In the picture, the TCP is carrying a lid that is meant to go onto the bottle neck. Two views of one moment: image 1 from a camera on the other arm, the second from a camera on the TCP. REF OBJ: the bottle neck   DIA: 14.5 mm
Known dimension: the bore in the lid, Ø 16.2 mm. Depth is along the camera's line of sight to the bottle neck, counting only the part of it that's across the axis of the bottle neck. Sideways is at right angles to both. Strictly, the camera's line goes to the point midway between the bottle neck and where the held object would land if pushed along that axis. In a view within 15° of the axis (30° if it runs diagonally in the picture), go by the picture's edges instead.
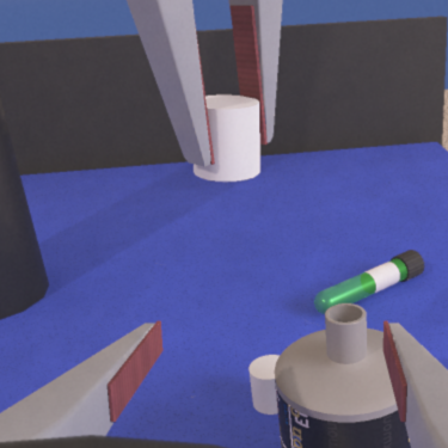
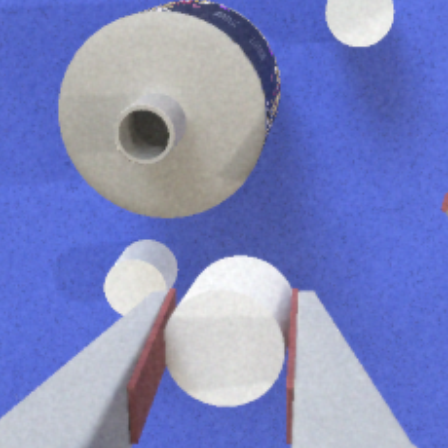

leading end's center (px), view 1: (227, 171)
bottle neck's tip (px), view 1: (345, 313)
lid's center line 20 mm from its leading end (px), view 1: (224, 103)
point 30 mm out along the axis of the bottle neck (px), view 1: (342, 234)
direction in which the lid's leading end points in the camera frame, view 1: [-0.03, 0.90, 0.44]
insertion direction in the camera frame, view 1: [0.05, 0.90, 0.43]
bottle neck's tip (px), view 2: (143, 134)
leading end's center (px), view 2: (242, 308)
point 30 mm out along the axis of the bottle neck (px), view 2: (112, 163)
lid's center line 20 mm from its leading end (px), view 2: (223, 347)
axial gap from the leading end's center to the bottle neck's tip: 55.7 mm
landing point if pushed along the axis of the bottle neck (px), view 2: (267, 220)
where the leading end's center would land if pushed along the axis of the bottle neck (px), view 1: (246, 331)
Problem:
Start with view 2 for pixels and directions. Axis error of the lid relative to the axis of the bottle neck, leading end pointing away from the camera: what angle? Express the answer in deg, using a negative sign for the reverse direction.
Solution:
2
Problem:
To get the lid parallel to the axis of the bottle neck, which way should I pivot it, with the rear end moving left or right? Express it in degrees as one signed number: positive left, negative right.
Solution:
-4
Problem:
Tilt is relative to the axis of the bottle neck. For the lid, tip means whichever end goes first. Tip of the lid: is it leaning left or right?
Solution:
Right.
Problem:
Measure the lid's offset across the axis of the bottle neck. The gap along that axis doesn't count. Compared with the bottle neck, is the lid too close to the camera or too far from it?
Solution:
Too far
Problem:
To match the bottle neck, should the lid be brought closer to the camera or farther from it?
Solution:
Closer
